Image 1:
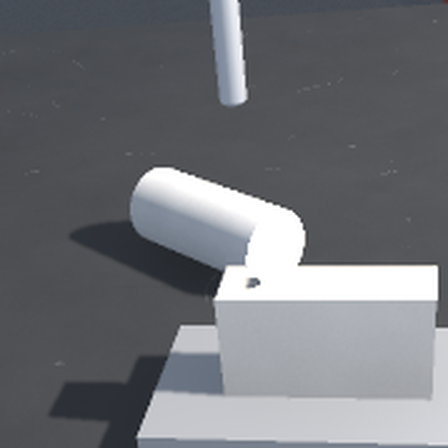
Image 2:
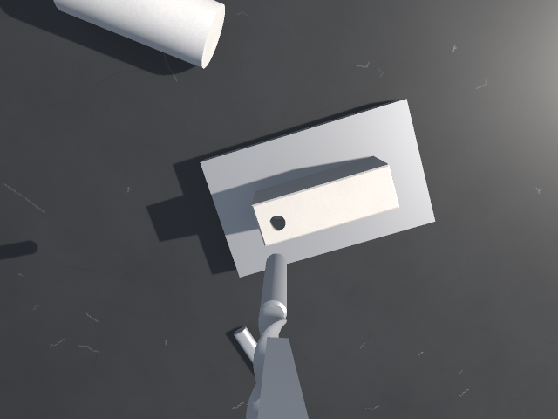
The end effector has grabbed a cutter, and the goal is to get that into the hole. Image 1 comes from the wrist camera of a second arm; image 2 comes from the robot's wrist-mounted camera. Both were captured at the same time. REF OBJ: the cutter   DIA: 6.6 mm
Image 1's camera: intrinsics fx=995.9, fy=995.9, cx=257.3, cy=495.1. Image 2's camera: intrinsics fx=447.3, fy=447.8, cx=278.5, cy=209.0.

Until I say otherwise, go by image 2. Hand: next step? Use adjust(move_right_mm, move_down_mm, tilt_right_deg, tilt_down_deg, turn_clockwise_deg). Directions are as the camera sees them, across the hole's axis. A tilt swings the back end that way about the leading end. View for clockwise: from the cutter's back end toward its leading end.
adjust(-0.1, 0.0, 1, 0, 0)

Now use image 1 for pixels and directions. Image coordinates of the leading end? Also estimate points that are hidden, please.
[233, 102]

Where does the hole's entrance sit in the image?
[248, 282]

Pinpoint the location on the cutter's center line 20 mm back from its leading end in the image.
[225, 15]

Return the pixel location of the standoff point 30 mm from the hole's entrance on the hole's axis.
[239, 177]

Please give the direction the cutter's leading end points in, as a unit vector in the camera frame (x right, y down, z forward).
[0.08, 0.78, 0.63]

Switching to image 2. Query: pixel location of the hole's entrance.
[277, 223]

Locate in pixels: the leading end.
[276, 262]

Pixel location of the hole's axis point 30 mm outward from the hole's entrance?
[276, 244]

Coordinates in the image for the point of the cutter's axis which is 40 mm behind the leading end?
[272, 321]

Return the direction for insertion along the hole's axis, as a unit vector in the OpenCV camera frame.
[0.01, -0.23, 0.97]

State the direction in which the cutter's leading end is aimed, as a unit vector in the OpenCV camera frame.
[0.02, -0.22, 0.97]

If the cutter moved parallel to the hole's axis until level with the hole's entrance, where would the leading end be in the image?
[277, 223]

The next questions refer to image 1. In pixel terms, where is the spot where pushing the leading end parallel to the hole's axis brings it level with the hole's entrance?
[249, 282]
